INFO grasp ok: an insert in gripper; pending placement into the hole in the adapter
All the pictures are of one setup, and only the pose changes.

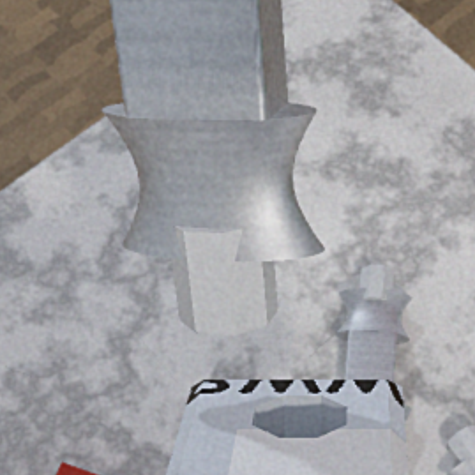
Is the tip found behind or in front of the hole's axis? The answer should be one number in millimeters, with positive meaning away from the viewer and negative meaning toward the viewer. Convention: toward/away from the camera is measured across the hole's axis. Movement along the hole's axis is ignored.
3
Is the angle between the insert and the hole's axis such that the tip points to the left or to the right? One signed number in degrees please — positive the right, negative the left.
2
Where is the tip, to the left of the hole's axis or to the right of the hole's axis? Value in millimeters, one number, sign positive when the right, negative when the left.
-7
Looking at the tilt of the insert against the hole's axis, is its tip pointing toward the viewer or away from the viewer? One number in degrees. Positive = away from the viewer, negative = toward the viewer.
0
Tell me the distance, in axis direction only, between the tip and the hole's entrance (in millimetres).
10 mm

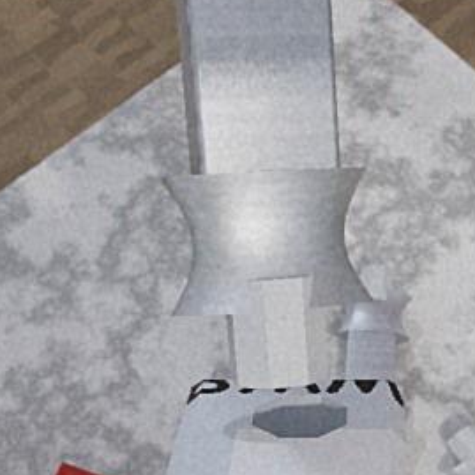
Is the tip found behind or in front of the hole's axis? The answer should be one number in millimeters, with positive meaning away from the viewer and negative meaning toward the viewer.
0
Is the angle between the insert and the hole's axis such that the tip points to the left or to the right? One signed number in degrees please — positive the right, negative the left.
2
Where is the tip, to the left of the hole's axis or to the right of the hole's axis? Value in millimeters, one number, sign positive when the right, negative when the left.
-2
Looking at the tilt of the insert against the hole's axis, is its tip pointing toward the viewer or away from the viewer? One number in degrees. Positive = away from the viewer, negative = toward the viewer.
-17
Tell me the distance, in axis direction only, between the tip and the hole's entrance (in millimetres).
4 mm

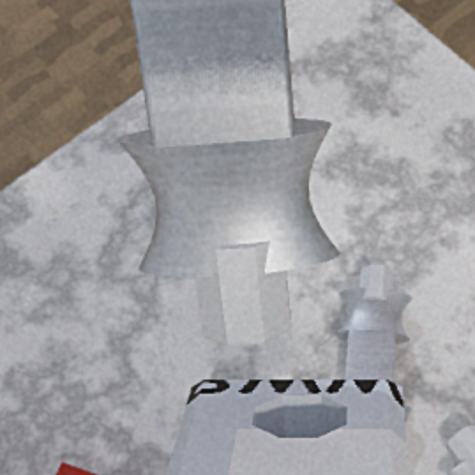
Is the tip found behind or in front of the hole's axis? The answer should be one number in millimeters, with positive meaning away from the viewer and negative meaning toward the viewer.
7
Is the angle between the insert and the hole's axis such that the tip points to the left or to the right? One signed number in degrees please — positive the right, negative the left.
3
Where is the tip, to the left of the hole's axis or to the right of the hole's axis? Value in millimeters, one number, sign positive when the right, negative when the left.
-5
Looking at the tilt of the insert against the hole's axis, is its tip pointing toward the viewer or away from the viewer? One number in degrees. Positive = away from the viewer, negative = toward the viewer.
2
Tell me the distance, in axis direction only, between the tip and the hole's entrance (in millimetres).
7 mm

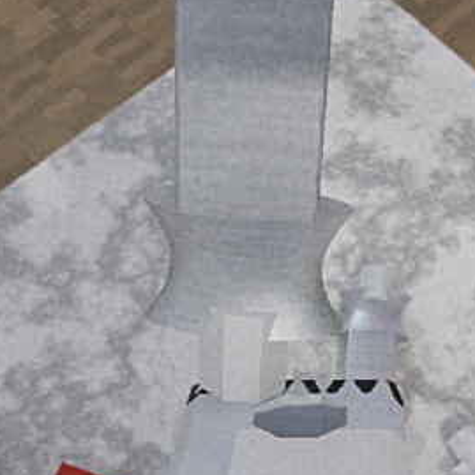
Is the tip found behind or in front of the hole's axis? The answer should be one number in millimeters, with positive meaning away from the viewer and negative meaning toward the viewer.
7
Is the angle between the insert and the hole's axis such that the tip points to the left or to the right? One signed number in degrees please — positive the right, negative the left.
-5
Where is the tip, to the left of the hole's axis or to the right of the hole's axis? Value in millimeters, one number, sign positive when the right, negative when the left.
-6
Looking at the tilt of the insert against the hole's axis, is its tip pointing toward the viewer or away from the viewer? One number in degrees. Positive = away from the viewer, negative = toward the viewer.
7
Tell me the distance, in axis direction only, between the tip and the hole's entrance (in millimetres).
1 mm

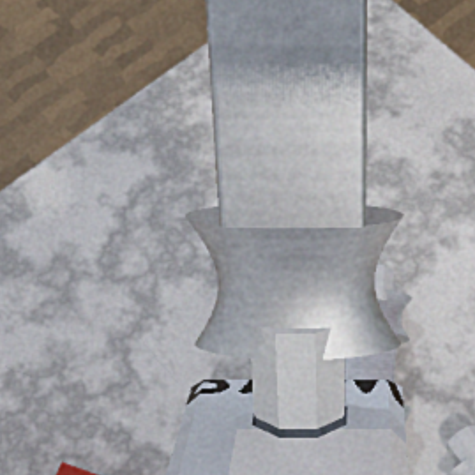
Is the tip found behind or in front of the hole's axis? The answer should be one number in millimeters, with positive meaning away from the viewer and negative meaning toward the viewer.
0
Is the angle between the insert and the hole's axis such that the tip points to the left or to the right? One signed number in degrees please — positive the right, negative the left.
0
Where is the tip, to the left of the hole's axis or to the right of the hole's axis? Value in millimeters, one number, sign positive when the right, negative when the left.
0
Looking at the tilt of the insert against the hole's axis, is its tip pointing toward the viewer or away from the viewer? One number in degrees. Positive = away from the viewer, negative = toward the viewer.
0
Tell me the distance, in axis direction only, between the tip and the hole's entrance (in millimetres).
1 mm

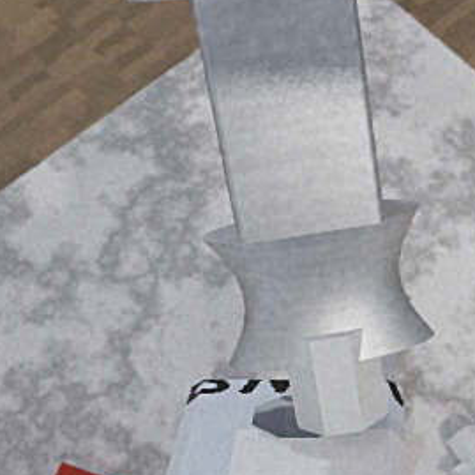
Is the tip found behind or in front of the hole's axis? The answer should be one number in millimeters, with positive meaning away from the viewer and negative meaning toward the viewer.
-1
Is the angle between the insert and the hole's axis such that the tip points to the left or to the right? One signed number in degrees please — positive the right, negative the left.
8
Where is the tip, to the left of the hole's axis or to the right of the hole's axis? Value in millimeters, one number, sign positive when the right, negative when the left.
4
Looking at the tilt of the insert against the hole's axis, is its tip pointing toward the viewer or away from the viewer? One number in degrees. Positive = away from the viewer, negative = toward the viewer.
0
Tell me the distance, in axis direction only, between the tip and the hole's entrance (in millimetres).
1 mm

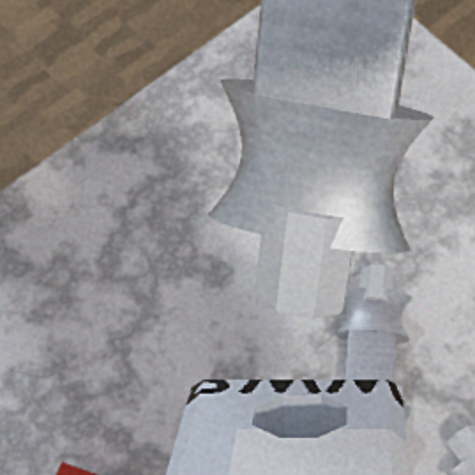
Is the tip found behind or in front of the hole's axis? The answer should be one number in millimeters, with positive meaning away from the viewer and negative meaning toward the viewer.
7
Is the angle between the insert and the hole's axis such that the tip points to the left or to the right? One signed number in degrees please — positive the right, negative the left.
-9
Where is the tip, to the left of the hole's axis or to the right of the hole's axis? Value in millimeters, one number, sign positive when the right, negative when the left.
0
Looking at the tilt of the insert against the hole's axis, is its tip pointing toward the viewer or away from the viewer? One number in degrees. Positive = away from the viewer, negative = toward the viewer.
0
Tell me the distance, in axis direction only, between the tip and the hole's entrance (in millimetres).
10 mm

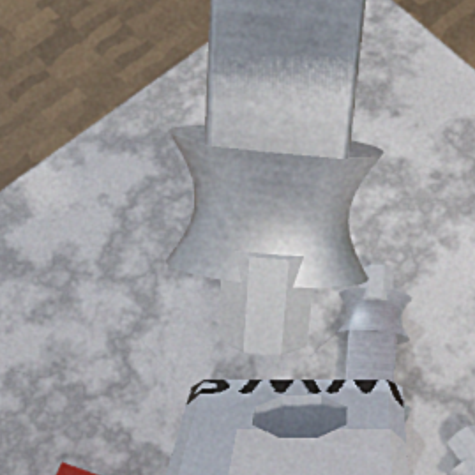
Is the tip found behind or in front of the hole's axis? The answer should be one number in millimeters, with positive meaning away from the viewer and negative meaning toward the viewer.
6
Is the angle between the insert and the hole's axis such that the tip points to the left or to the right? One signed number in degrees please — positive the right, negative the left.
-6
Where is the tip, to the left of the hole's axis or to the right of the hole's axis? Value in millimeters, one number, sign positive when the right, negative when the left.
-4
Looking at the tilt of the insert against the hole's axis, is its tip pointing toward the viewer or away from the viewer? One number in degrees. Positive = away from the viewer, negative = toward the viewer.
2
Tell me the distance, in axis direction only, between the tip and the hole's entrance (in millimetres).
6 mm
